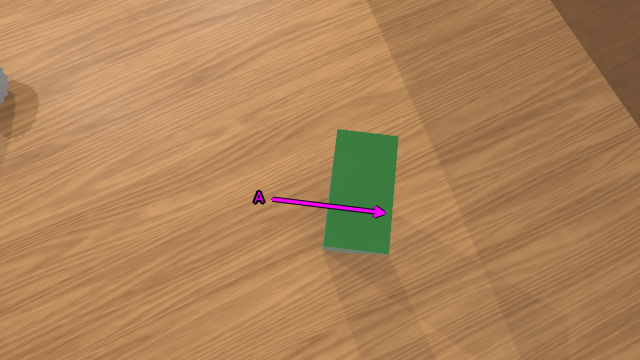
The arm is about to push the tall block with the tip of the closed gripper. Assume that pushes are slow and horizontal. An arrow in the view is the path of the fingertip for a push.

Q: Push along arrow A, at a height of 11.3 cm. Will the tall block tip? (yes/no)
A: yes

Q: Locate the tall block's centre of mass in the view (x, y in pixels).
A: (348, 210)
